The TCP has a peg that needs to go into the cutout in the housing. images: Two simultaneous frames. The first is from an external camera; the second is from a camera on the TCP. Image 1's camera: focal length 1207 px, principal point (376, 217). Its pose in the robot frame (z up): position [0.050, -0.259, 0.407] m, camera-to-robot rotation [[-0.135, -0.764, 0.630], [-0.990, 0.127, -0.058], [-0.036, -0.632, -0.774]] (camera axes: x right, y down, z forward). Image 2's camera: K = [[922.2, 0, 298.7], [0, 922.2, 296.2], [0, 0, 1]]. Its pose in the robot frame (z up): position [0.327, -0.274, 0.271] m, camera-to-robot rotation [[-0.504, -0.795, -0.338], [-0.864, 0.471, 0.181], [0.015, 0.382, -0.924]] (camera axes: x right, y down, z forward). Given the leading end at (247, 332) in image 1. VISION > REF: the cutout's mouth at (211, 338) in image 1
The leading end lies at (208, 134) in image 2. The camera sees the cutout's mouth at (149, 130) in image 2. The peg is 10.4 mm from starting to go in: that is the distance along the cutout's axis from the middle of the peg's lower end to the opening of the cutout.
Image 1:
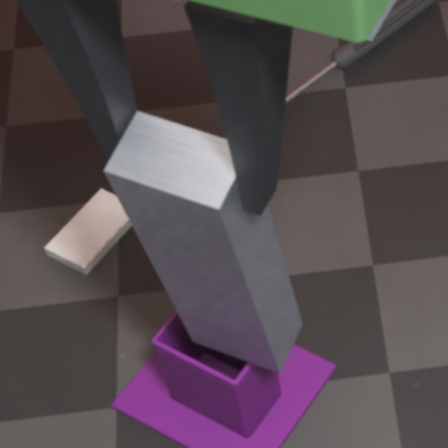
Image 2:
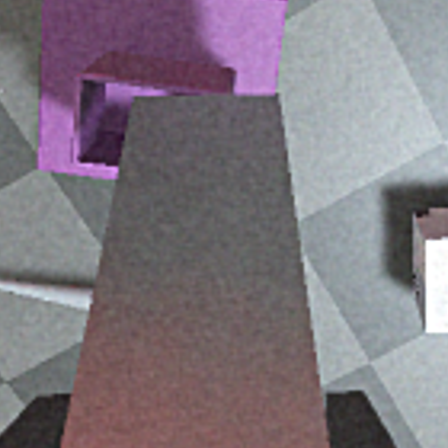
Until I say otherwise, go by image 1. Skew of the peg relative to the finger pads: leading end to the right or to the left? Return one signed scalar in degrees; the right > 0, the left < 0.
-3
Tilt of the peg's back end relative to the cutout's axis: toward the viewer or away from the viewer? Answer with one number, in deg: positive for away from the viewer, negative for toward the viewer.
-11
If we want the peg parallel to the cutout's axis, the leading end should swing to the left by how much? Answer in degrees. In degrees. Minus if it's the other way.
4
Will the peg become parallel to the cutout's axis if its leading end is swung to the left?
yes
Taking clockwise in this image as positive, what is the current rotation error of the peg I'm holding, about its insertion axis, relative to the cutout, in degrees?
-8°
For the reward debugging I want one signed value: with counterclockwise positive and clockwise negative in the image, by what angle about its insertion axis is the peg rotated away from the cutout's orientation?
8°
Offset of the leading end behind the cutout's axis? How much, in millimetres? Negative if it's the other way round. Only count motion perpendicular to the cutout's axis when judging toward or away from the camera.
-8.5
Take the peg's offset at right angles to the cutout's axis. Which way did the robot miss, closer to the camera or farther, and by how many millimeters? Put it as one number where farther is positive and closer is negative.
-8.5 mm
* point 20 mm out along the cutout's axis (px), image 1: (203, 306)
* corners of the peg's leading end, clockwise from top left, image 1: (216, 293), (302, 323), (280, 373), (192, 341)
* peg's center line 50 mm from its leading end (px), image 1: (223, 273)
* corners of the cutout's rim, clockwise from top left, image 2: (81, 78), (223, 98), (214, 180), (77, 161)
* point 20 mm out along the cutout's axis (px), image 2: (137, 149)
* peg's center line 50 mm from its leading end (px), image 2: (206, 240)
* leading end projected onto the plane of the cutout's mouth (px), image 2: (211, 125)
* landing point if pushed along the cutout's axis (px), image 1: (251, 348)
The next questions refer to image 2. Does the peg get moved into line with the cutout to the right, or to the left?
left
